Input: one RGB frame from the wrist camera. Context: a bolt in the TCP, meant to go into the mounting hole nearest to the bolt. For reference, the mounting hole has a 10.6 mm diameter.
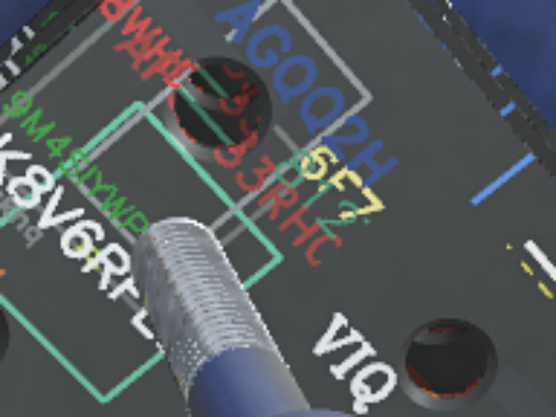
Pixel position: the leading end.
(174, 260)
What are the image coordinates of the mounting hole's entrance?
(217, 110)
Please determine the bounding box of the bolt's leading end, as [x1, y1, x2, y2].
[129, 216, 219, 302]
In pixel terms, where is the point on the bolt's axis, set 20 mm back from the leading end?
(211, 336)
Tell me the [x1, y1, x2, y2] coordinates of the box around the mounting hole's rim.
[173, 67, 261, 152]
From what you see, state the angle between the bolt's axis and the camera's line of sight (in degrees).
23
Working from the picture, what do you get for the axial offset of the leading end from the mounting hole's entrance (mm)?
37
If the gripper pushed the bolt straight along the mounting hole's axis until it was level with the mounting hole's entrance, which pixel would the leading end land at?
(190, 149)
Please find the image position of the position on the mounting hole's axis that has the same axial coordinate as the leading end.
(205, 215)
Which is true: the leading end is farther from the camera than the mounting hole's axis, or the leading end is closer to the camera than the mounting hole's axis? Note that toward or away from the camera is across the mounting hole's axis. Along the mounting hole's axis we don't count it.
Farther
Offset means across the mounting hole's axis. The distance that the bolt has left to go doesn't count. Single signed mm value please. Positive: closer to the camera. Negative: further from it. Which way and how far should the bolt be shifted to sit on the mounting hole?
5
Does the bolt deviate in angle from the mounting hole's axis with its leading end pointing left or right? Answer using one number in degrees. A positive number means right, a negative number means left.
-13
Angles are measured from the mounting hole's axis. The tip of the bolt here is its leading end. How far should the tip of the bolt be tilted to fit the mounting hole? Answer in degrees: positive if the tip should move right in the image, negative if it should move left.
+13°
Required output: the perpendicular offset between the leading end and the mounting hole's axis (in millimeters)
6
